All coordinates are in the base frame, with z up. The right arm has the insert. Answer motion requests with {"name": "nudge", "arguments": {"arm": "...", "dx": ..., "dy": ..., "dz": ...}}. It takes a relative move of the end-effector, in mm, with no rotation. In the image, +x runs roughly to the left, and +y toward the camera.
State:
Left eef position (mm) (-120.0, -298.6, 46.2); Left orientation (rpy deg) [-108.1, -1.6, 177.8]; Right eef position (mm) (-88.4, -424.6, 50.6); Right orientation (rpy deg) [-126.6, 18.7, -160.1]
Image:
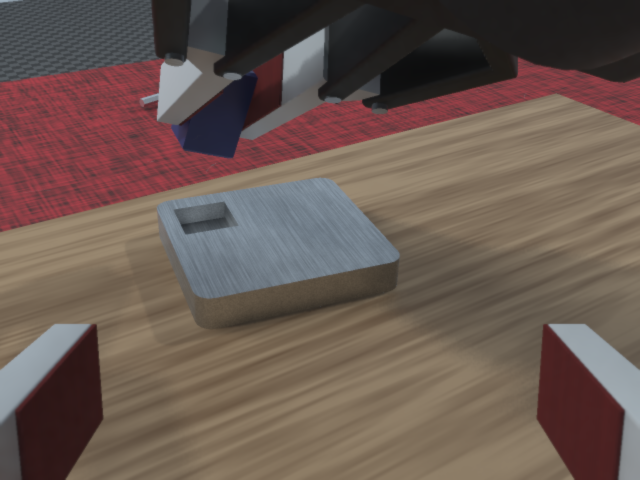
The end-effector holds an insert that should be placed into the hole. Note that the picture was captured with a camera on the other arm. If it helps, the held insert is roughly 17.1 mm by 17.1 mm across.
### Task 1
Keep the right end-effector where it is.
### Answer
{"name": "nudge", "arguments": {"arm": "right", "dx": 0.0, "dy": 0.0, "dz": 0.0}}
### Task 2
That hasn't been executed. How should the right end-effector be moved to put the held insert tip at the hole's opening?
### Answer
{"name": "nudge", "arguments": {"arm": "right", "dx": -0.1, "dy": 0.3, "dz": -26.9}}
